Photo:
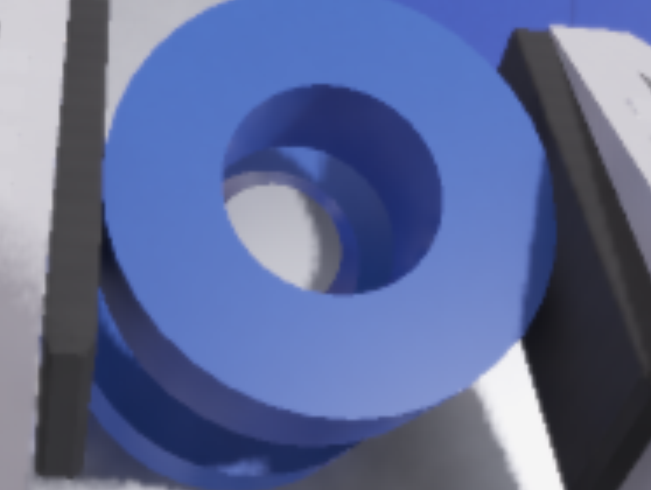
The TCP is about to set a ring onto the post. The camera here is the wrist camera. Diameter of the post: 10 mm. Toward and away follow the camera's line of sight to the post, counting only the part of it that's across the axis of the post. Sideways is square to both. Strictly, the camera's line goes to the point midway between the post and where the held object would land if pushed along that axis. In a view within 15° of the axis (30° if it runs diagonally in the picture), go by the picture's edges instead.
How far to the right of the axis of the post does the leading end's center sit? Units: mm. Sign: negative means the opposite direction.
0.7

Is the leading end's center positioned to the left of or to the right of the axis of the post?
right

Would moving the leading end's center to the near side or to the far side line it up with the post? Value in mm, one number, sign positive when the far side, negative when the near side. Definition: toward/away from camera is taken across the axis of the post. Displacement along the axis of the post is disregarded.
-0.5

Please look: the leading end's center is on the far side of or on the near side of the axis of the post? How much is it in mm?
far side, 0.5 mm
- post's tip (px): (276, 245)
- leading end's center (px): (296, 238)
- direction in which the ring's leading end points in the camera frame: [-0.11, 0.39, 0.92]
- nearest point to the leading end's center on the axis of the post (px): (280, 238)
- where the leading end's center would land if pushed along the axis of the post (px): (292, 245)
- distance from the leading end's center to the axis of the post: 0.9 mm
